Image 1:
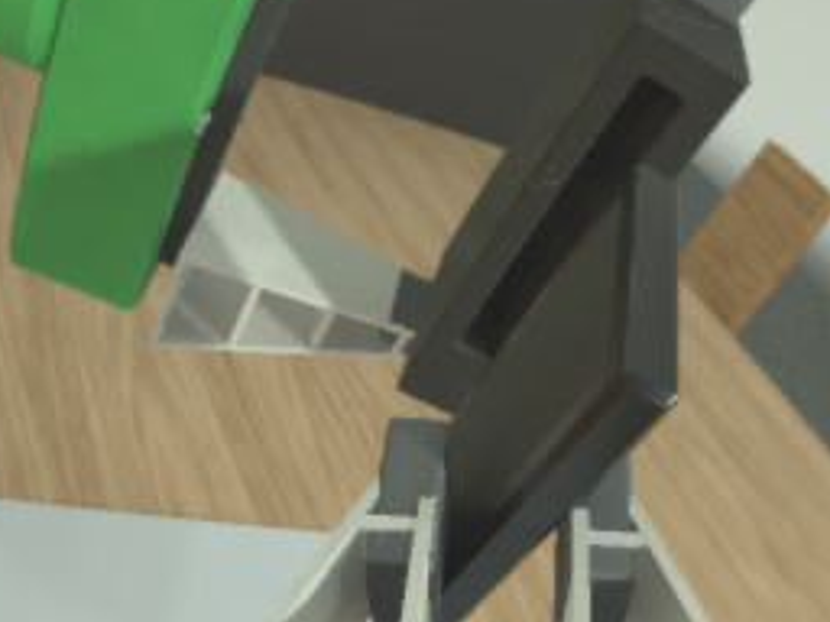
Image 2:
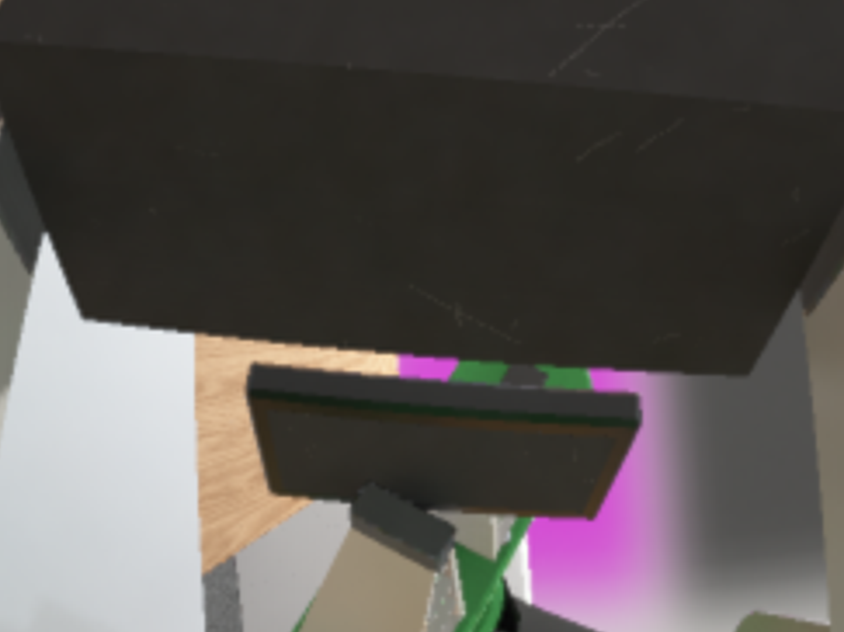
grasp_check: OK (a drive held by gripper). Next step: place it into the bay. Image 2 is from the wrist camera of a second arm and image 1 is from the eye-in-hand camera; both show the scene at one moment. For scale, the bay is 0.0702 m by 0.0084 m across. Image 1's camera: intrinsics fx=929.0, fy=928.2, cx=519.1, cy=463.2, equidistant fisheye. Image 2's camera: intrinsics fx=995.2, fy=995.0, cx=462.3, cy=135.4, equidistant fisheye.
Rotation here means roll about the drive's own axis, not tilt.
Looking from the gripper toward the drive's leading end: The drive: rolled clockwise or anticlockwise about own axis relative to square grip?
clockwise
